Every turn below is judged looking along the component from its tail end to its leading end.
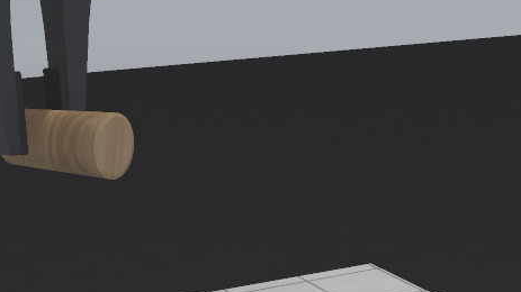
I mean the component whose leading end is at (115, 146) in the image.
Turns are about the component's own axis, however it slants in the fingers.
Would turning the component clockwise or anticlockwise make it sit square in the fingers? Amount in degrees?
Clockwise, 10°

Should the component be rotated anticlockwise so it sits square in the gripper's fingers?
No

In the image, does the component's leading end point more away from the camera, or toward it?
Toward
